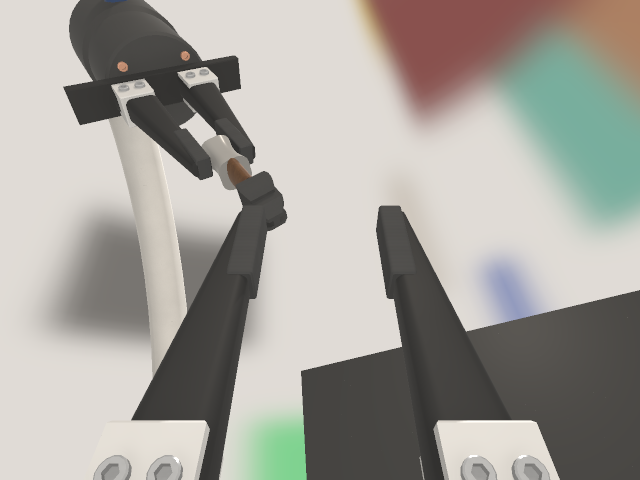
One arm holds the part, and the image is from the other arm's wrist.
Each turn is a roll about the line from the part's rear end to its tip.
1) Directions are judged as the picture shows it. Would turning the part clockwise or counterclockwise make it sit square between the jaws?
clockwise
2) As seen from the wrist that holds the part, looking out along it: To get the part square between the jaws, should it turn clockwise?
no
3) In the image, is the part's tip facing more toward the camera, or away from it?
toward
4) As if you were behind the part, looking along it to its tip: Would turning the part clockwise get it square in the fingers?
no
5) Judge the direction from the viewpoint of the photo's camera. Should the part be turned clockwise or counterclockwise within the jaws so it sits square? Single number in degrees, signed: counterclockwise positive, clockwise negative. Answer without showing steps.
-10
